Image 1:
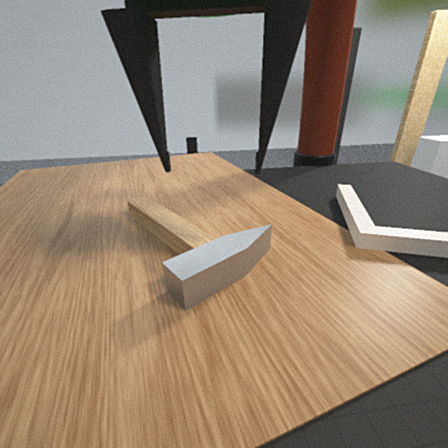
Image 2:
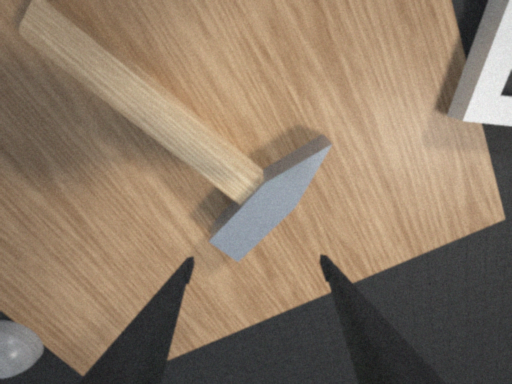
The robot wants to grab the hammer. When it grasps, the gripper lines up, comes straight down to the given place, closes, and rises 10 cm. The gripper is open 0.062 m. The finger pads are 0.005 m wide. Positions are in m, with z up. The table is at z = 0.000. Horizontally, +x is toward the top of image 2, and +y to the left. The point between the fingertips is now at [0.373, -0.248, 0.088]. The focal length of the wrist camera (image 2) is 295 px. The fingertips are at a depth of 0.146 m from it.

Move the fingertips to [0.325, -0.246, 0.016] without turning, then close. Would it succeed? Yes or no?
No
